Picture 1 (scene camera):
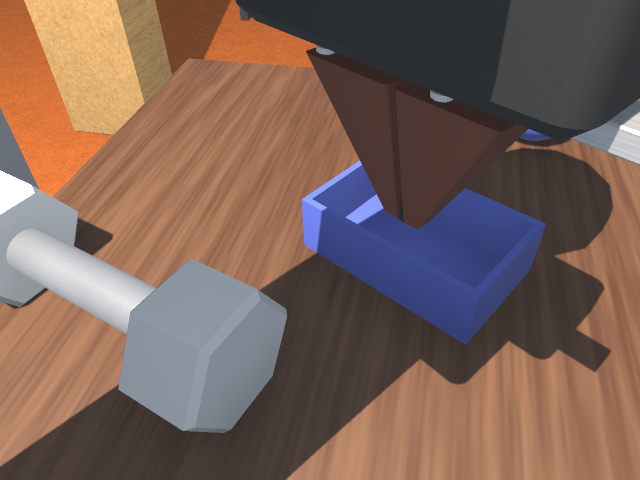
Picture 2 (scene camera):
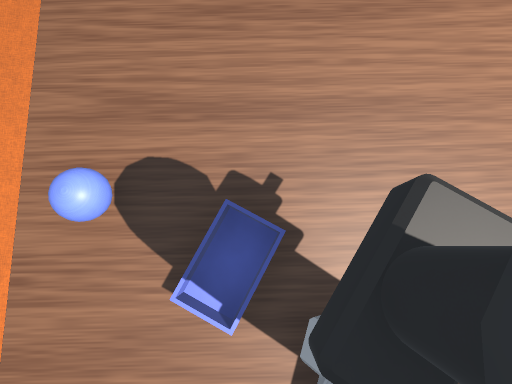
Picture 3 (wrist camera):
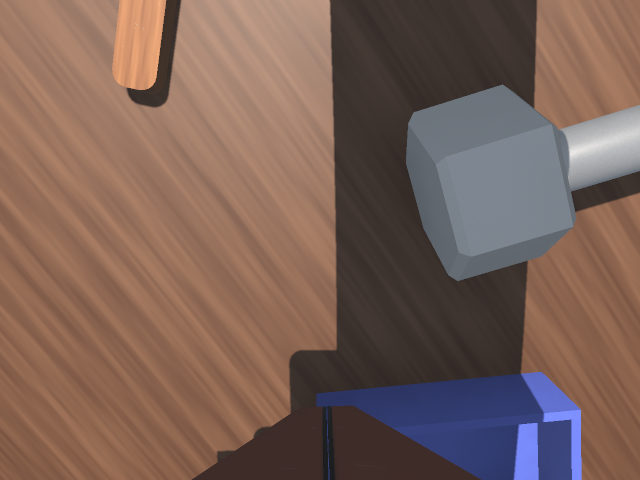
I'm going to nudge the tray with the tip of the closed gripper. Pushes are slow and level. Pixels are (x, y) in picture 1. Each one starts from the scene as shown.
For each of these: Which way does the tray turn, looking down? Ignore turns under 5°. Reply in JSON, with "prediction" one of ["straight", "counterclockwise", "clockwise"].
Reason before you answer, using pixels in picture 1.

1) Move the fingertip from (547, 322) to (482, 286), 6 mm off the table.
Center of mass: (415, 241)
The line of the push goes through the center of mass.
That leaves almost no lever to turn it.
Answer: {"prediction": "straight"}

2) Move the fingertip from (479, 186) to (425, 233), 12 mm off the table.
Center of mass: (415, 241)
The line of the push goes through the center of mass.
That leaves almost no lever to turn it.
Answer: {"prediction": "straight"}

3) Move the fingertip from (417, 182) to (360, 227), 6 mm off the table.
Center of mass: (415, 241)
Looking along the push, its line passes 35 mm right of the center of mass.
Pushing on the right turns it counterclockwise.
Answer: {"prediction": "counterclockwise"}

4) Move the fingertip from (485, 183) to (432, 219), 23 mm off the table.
Center of mass: (415, 241)
Looking along the push, its line passes 2 mm left of the center of mass.
That leaves almost no lever to turn it.
Answer: {"prediction": "straight"}

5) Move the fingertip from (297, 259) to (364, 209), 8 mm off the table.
Center of mass: (415, 241)
Looking along the push, its line passes 43 mm left of the center of mass.
Pushing on the left turns it clockwise.
Answer: {"prediction": "clockwise"}

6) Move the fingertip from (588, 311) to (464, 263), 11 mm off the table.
Center of mass: (415, 241)
Looking along the push, its line passes 1 mm left of the center of mass.
That leaves almost no lever to turn it.
Answer: {"prediction": "straight"}
